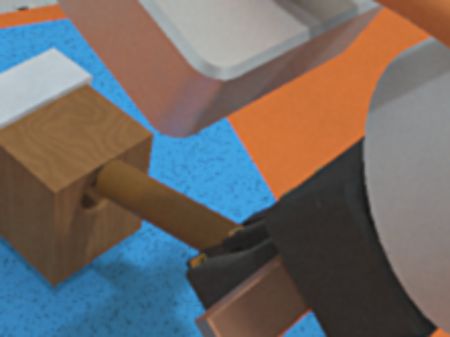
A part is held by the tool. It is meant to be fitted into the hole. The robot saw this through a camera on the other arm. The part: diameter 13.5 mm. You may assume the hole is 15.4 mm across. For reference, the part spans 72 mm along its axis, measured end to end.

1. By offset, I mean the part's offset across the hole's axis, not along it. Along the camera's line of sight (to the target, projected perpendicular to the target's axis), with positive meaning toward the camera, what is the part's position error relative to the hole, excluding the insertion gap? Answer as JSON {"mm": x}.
{"mm": 10.6}

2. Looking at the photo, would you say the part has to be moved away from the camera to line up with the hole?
Yes

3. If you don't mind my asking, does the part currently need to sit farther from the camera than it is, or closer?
farther

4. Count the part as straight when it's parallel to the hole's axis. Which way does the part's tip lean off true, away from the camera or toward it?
Away

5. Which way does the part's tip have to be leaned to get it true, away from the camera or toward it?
Toward

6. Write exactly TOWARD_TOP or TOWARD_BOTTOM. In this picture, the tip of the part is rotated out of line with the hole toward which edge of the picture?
TOWARD_BOTTOM

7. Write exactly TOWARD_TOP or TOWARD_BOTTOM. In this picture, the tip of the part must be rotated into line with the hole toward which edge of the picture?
TOWARD_TOP

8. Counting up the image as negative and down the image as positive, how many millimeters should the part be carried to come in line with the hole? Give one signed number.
+6.4 mm

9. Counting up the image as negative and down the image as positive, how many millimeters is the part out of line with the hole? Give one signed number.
-6.4 mm

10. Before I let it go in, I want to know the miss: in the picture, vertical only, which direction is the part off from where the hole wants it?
Up
